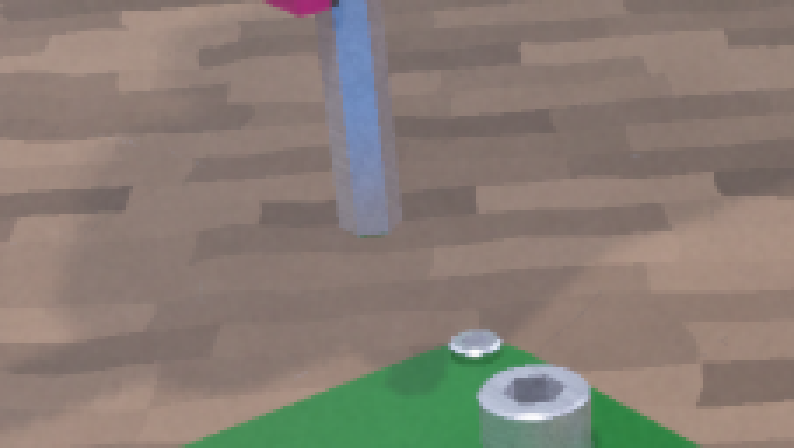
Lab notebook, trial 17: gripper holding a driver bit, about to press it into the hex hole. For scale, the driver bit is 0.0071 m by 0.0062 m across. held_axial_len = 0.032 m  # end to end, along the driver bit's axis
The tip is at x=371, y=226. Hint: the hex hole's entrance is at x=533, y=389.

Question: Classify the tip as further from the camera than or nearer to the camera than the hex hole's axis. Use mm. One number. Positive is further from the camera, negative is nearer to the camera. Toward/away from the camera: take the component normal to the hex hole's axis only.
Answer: 6.3
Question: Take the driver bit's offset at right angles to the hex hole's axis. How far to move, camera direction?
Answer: 6.3 mm toward the camera.
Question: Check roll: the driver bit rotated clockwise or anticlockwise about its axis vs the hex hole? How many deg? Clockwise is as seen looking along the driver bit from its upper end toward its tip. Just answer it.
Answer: 0 deg
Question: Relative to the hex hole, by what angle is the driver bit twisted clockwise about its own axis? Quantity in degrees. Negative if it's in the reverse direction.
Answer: 0
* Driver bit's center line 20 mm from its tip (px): x=352, y=46
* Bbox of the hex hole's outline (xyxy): [502, 375, 564, 404]
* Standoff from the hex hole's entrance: 18.3 mm
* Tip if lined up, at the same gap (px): x=525, y=238
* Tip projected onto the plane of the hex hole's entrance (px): x=387, y=375
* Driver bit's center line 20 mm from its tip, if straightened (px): x=352, y=46
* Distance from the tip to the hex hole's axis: 18.1 mm
